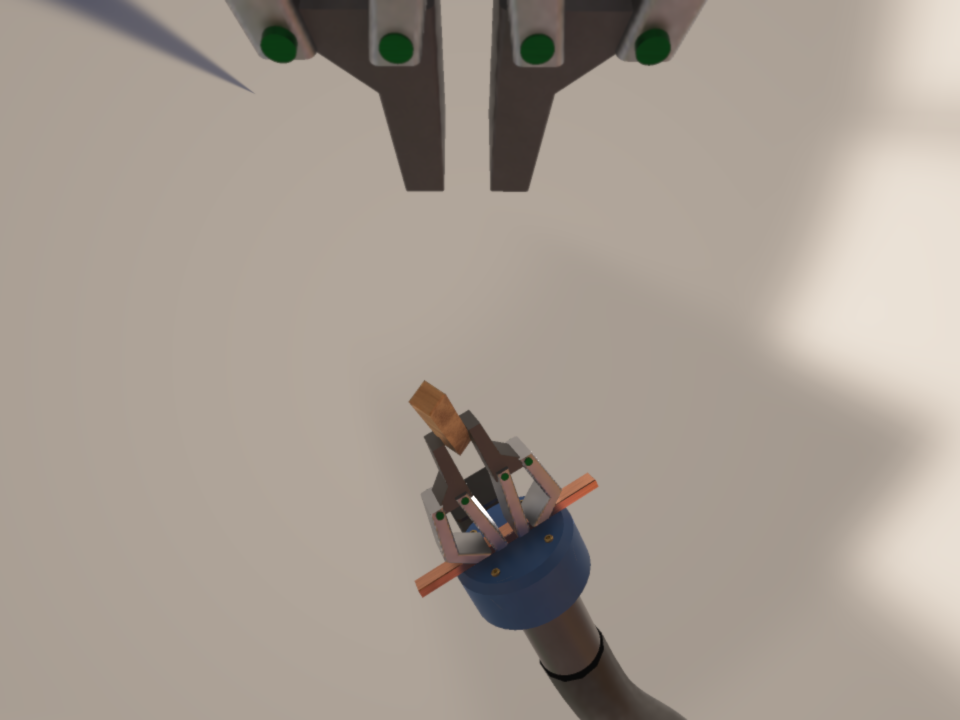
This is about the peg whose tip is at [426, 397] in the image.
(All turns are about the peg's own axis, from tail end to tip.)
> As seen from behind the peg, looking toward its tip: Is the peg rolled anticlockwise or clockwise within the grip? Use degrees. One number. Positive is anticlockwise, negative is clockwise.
-24
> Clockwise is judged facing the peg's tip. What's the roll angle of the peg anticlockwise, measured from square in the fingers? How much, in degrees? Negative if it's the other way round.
24
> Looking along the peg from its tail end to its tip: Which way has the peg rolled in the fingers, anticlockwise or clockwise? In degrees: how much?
clockwise, 24°
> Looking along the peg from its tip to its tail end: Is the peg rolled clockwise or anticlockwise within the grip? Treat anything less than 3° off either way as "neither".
anticlockwise
